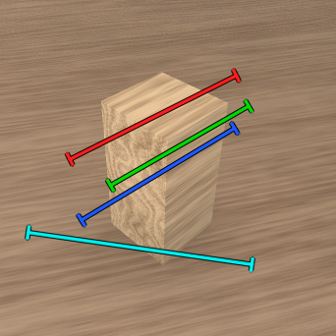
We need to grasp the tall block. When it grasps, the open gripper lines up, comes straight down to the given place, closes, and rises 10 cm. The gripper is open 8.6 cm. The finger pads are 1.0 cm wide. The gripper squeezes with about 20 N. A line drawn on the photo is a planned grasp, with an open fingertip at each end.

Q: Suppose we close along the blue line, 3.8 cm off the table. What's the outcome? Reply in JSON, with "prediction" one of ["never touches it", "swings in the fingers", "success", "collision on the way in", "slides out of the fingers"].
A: {"prediction": "success"}
